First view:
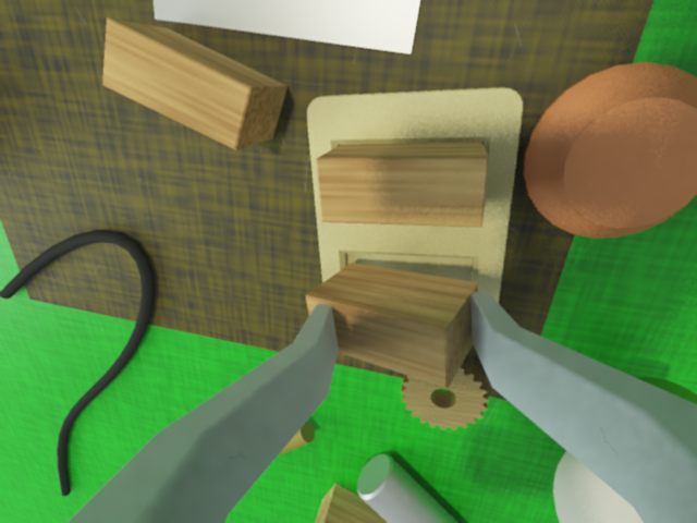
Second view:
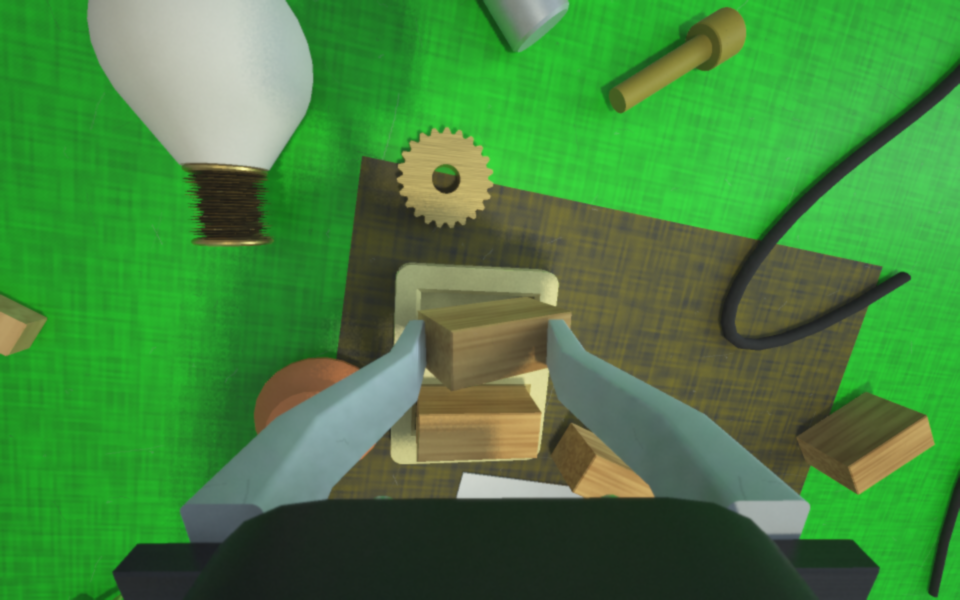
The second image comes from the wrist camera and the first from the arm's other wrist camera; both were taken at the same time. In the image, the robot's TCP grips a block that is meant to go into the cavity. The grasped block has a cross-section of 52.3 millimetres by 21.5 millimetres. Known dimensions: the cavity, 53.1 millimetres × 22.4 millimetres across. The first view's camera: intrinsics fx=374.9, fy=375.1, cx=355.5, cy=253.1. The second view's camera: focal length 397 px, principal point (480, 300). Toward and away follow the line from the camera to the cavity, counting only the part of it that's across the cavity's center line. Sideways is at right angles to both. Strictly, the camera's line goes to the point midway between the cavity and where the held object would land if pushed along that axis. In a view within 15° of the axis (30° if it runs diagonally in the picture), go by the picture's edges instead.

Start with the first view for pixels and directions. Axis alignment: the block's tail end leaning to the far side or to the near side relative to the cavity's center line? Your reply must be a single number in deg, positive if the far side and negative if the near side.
4

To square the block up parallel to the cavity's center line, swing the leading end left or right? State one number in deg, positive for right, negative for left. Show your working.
Leading end at (410, 296)
30 mm back along its center line: (371, 337)
If it were straight, that would be at (401, 343)
The difference has a component of 31.4 px left
At about 3.11 px/mm, that's 31.4 / 3.11 = 10.1 mm
Its tail end leans asin(10.1 / 30) = 20° that way, so its leading end points right
Final answer: -20

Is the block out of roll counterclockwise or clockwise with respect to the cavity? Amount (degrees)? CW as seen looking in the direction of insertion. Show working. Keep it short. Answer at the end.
Across its leading end, its midline runs from (356, 285) to (476, 308)
Matched to the cavity, that would run from (355, 281) to (476, 313)
So it's rolled about 4° counterclockwise
Final answer: Counterclockwise, 4°
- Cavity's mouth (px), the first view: (405, 281)
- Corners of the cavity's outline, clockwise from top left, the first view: (343, 254), (473, 261), (469, 309), (346, 299)
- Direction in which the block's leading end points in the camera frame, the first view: [0.54, -0.37, 0.75]
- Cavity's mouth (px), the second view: (478, 319)
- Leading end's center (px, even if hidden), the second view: (475, 327)
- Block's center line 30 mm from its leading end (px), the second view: (515, 348)
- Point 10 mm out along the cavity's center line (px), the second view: (482, 324)
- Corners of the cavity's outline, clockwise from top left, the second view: (421, 293), (535, 297), (531, 343), (419, 341)
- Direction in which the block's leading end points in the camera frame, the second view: [-0.49, -0.20, 0.85]
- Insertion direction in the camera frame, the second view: [-0.17, -0.20, 0.96]
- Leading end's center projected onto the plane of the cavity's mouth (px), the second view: (471, 320)
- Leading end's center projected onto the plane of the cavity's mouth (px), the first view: (413, 281)
